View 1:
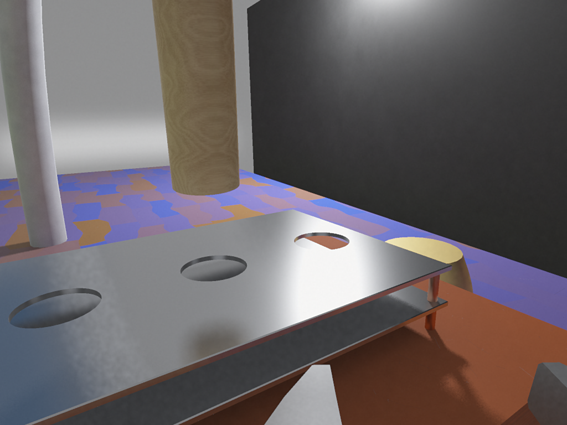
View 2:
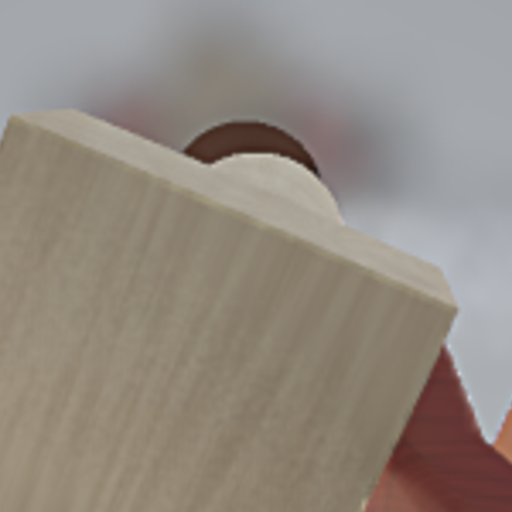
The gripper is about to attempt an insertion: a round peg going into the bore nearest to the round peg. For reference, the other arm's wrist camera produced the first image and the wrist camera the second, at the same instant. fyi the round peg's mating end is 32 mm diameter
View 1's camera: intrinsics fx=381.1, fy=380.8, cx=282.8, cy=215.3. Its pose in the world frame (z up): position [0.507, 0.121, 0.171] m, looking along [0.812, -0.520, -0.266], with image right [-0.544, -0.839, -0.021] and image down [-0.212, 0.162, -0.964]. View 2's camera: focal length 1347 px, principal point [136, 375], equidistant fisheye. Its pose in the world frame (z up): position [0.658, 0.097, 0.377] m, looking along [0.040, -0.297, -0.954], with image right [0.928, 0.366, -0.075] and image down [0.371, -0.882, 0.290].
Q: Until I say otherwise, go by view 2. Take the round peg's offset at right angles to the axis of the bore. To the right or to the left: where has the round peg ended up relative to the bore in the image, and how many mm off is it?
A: To the right, 1.9 mm

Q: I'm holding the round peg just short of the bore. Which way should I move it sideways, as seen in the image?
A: Left.

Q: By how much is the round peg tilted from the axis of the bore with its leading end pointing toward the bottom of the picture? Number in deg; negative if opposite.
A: 4

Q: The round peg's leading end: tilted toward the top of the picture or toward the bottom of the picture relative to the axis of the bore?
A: down

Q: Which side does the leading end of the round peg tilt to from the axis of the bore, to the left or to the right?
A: right

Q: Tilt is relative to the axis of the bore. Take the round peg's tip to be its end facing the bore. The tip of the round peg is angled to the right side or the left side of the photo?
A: It is angled to the right side.
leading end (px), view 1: [206, 184]
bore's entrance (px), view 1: [214, 267]
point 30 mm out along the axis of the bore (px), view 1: [209, 209]
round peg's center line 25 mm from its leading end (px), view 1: [202, 132]
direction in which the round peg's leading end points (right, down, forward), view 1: [0.00, 0.93, 0.37]
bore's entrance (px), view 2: [245, 198]
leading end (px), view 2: [256, 240]
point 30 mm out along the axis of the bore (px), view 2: [246, 224]
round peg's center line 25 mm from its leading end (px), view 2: [245, 258]
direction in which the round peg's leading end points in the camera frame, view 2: [0.16, -0.21, 0.96]
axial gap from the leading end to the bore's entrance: 42.0 mm
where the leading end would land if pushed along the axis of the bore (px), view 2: [254, 202]
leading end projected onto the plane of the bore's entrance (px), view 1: [212, 266]

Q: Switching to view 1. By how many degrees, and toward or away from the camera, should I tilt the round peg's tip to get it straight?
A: 7 degrees, toward the camera.

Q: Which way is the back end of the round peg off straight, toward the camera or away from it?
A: Toward the camera, by 7°.

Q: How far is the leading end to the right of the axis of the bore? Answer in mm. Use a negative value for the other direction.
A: -0.7
